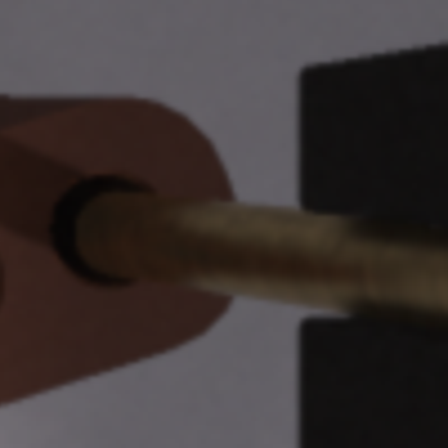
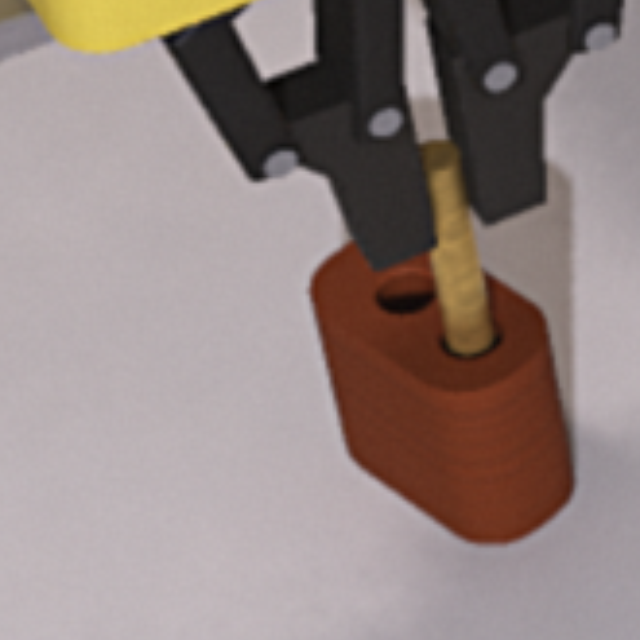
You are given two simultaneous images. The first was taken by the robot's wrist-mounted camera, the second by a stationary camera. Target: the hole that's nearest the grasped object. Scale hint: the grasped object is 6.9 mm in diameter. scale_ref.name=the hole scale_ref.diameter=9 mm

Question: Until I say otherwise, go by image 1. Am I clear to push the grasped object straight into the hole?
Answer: Yes. It's lined up and straight, so slide it straight in.
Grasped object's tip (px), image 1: [117, 233]
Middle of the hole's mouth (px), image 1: [108, 229]
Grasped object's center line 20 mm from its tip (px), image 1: [302, 257]
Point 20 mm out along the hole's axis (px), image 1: [292, 252]
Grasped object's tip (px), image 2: [470, 337]
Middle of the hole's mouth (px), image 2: [470, 334]
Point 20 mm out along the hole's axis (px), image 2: [451, 237]
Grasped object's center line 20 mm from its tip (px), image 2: [451, 239]
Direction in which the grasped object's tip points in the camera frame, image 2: [0.00, 0.73, 0.69]
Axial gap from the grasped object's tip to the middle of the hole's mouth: 0.02 cm
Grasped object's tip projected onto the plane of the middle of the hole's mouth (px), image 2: [470, 337]
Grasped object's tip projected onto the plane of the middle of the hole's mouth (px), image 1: [116, 233]
